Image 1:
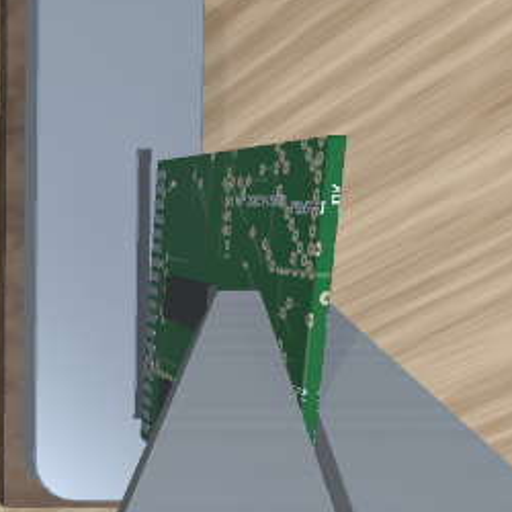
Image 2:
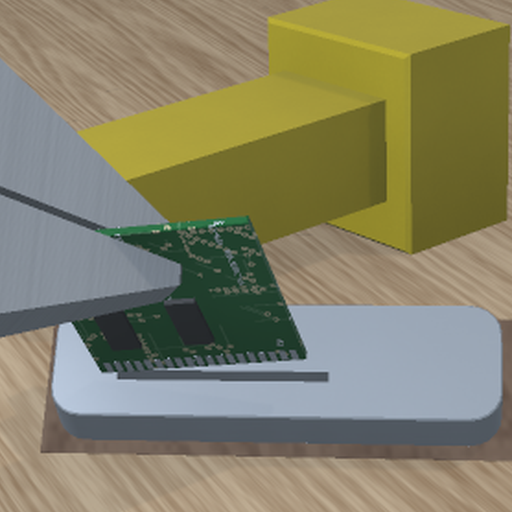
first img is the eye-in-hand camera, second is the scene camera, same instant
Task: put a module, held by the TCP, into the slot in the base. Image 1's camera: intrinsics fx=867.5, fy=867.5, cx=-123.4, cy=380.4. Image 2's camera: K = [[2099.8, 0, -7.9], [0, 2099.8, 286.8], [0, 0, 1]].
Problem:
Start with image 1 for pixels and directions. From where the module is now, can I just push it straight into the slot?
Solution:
Not yet. Tilt the module's back end 9 deg up in the image, pivoting on its leading end. Move the module 3 mm up in the image. Then guide it straight in.
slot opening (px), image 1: [142, 284]
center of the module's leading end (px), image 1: [153, 303]
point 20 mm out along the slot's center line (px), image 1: [191, 274]
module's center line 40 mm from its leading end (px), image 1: [279, 348]
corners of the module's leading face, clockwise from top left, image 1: [157, 161], [168, 161], [150, 435], [139, 435]
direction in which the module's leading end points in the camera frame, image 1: [0.00, -0.20, 0.98]
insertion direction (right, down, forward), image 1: [-0.01, -0.05, 1.00]
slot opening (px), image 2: [221, 375]
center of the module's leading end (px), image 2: [203, 363]
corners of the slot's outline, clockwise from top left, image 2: [117, 369], [328, 371], [328, 381], [116, 379]
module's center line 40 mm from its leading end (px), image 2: [145, 251]
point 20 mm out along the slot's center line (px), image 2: [211, 323]
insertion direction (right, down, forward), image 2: [0.18, 0.52, 0.84]
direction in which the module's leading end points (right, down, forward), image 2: [0.33, 0.51, 0.79]
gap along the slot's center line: 5 mm
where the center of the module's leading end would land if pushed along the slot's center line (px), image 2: [205, 376]
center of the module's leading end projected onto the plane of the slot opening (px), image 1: [142, 304]

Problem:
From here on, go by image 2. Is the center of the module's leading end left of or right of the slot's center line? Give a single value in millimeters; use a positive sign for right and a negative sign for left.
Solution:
-3

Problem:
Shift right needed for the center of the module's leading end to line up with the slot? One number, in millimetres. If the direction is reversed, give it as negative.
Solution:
3

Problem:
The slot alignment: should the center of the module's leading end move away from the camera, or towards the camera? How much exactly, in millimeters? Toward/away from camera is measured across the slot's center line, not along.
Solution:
towards, 1 mm

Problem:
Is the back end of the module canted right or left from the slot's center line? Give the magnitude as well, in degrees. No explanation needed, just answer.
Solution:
left, 9 deg

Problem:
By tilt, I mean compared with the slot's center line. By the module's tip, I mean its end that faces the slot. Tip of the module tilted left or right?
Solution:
Right
